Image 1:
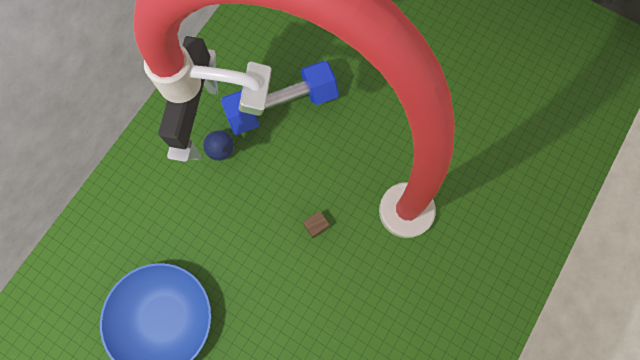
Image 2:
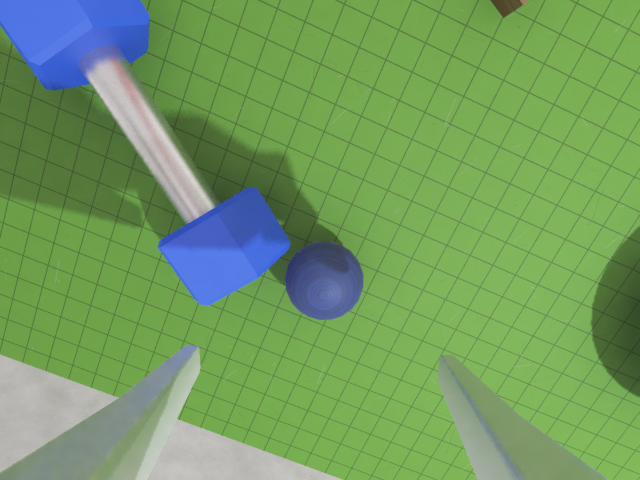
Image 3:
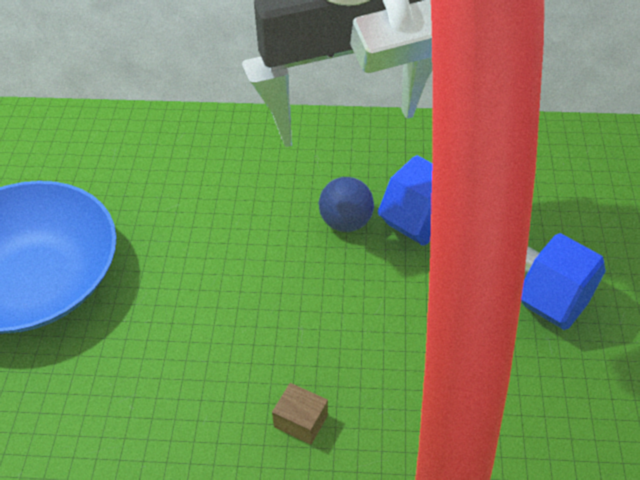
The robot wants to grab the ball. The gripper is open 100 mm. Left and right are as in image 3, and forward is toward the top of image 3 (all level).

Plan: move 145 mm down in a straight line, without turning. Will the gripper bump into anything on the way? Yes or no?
Yes
